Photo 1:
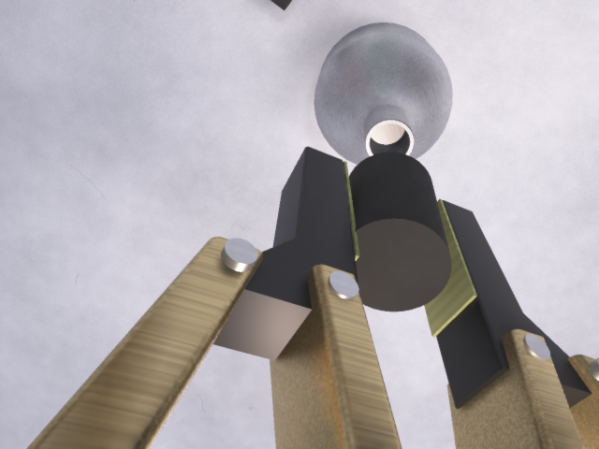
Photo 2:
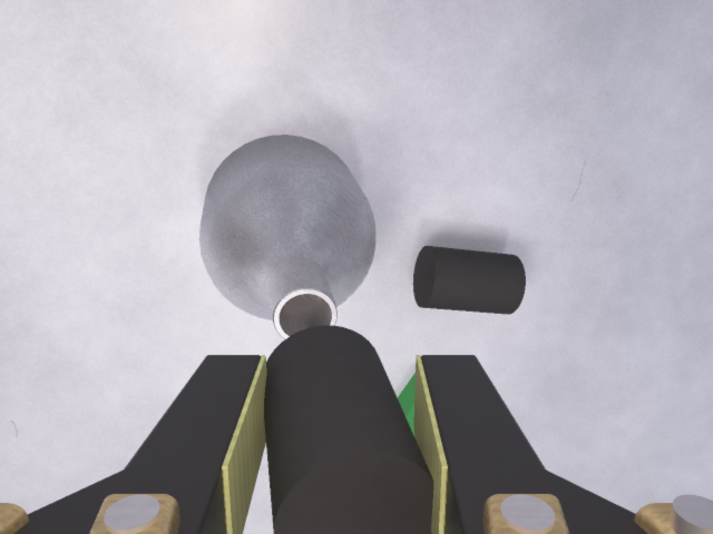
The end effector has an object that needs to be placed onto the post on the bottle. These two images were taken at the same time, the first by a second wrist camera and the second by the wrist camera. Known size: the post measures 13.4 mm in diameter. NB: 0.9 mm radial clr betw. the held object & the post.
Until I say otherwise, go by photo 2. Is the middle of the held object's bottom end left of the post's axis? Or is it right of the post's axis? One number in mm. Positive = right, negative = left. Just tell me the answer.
0.7
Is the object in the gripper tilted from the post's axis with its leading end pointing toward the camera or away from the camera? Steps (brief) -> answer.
If it were straight, the object would be seen about 36° from end-on
It's seen about 34° from end-on
Its tail end leans 36 - 34 = 2° toward the camera, so its leading end points away from the camera
So: away
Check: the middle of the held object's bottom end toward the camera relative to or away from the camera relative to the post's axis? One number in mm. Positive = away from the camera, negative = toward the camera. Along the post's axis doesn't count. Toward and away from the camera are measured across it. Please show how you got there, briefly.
Photo 2: leading end at (322, 378), post at (305, 317)
Photo 1: leading end at (388, 192), post at (389, 143)
Let g be the gap along the axis, d the offset away from photo 2's camera, and s the offset to the right in photo 2
s ≈ 0.7 mm
In photo 2 it looks 10.3 mm out along the axis: 0.5 g + 0.87 d - 0.01 s = 10.3
In photo 1 it looks 10.8 mm out along the axis: 0.33 g - 0.81 d - 0.48 s = 10.8
Solving: g = 26.1 mm, d = -3.1 mm
So: -3.1
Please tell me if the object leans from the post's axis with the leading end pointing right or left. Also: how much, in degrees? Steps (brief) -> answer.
Leading end at (322, 378)
30 mm back along its center line: (358, 519)
If it were straight, that would be at (354, 526)
The difference has a component of 5.4 px right
At about 8.54 px/mm, that's 5.4 / 8.54 = 0.6 mm
Its tail end leans asin(0.6 / 30) = 1° that way, so its leading end points left
So: left, 1 degree
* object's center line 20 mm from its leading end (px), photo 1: (391, 237)
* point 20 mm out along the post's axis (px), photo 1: (394, 170)
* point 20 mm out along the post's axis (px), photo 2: (317, 373)
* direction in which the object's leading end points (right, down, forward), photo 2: [-0.19, -0.37, 0.91]
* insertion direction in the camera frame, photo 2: [-0.18, -0.41, 0.90]
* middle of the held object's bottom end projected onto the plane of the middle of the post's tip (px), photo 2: (306, 303)
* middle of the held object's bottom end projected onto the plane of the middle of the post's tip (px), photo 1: (383, 152)
